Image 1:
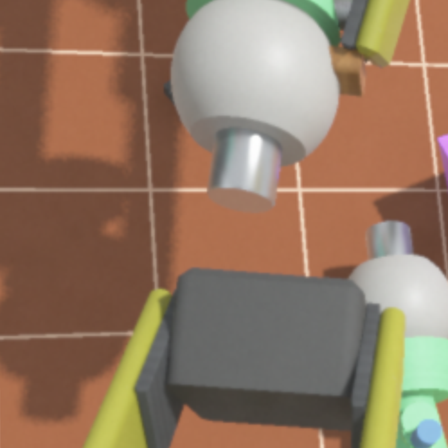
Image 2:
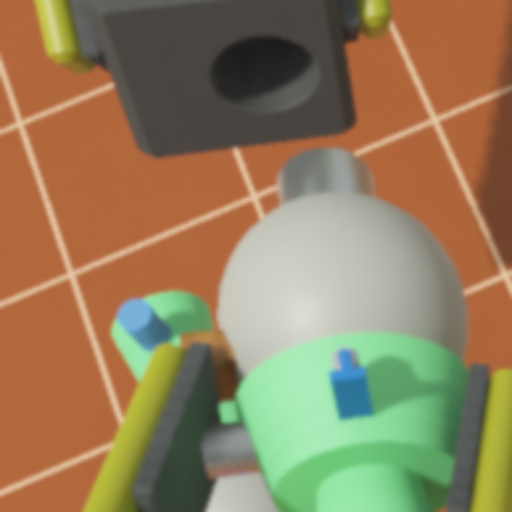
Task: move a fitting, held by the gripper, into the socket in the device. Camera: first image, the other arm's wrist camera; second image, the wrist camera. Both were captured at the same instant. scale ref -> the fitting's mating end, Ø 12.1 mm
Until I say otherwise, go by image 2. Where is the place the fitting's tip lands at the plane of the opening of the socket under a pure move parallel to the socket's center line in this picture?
(304, 70)

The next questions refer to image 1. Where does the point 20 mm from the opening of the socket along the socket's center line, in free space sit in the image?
(271, 191)

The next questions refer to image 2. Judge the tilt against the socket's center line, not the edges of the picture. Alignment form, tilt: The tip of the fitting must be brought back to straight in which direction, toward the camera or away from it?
The tip must be brought back 2° toward the camera.

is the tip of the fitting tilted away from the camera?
yes

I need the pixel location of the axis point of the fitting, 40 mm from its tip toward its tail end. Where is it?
(363, 444)

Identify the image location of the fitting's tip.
(324, 177)

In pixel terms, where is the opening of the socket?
(265, 75)

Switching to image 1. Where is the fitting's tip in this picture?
(240, 200)

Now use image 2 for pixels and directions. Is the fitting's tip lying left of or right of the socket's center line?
Right

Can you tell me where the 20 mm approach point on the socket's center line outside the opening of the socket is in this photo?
(286, 197)

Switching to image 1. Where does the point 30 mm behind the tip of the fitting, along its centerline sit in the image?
(261, 45)

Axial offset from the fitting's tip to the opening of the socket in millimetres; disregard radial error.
18 mm

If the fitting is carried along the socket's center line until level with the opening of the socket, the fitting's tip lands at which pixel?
(230, 295)

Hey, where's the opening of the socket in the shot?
(260, 297)

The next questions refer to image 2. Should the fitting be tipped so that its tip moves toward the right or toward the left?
Its tip should move toward the left.

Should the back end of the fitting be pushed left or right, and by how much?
Right, 2°

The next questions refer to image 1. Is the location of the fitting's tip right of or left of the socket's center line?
Left

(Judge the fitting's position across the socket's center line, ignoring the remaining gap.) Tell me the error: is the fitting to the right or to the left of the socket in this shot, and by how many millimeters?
To the left, 5 millimeters
